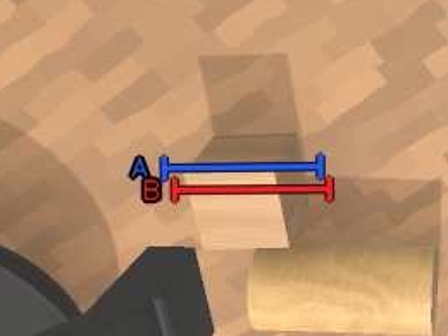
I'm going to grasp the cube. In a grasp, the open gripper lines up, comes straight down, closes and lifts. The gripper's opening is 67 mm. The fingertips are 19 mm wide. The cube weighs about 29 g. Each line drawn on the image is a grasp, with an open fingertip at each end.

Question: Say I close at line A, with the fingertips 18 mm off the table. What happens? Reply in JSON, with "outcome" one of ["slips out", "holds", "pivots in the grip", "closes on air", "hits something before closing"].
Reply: {"outcome": "holds"}
